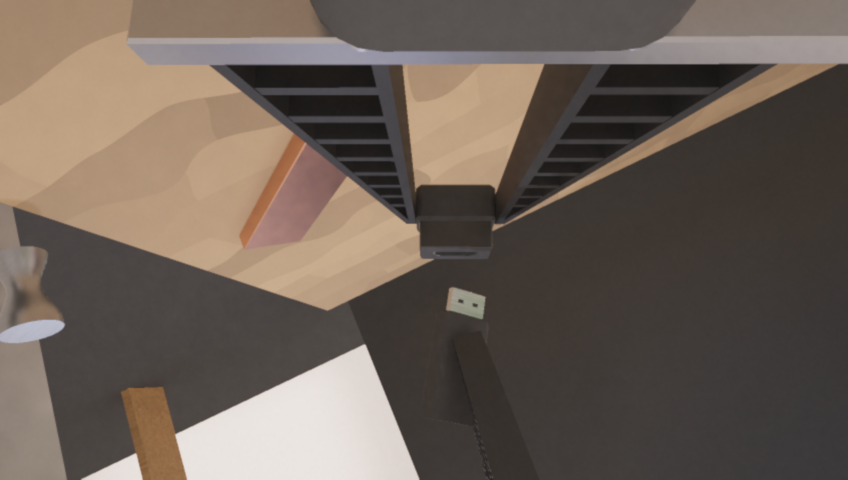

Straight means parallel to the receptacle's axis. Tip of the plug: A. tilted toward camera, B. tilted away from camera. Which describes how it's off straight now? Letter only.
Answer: B

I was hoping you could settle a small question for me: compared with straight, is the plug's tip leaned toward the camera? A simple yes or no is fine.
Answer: No

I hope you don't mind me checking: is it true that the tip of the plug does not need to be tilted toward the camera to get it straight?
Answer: No

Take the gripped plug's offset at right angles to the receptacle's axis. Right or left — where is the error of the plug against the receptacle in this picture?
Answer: Right

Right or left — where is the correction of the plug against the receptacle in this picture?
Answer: Left

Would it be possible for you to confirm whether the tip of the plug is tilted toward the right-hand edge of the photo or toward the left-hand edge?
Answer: It is tilted toward the right-hand edge.

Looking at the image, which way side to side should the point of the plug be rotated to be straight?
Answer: Left

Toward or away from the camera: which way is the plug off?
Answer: Away from the camera

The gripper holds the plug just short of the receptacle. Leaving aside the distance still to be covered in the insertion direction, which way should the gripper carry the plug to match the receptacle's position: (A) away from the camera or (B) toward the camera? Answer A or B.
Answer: B

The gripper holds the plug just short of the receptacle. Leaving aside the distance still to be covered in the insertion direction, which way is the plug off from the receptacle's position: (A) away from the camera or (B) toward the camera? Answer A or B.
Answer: A
